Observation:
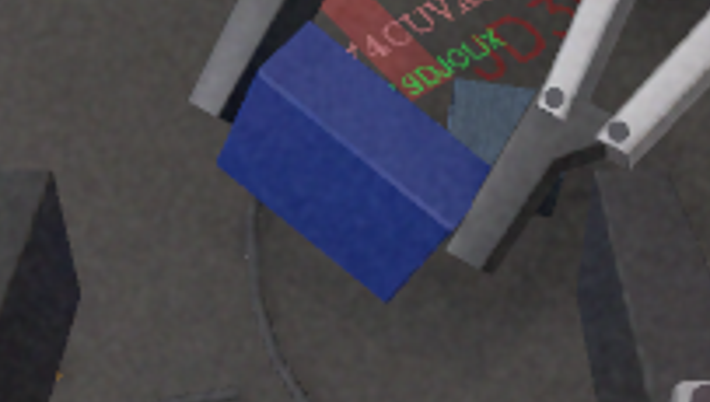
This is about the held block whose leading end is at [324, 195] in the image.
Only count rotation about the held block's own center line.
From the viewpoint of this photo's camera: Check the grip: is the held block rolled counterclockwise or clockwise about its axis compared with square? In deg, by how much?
Clockwise, 15°

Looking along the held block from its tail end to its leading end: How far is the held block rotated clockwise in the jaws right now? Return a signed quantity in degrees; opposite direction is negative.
-15

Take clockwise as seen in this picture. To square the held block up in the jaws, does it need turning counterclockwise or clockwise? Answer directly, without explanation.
Counterclockwise
